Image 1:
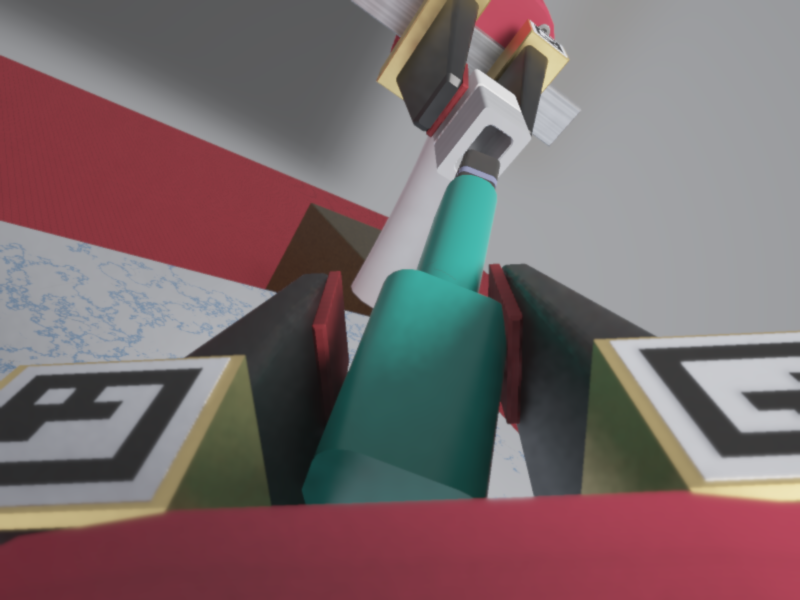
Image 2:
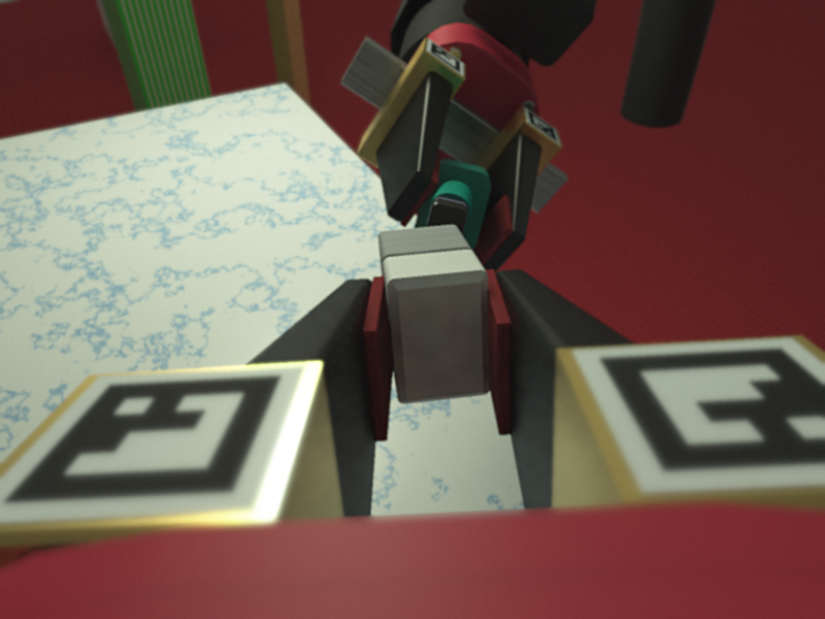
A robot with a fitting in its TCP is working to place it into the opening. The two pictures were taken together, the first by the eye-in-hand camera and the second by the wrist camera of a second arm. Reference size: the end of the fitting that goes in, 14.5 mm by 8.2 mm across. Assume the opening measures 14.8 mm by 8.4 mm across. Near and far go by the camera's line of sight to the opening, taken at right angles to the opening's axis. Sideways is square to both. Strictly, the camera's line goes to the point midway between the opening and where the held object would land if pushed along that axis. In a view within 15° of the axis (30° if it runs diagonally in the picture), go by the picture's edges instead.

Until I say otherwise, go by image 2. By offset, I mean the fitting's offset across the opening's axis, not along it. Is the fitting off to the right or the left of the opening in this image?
The right
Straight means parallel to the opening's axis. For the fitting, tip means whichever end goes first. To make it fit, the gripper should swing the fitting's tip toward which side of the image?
Right
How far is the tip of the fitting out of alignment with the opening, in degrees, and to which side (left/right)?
8.1 degrees, left
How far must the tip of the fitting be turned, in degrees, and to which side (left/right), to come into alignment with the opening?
8.1 degrees, right
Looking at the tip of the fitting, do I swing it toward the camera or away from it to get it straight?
Away
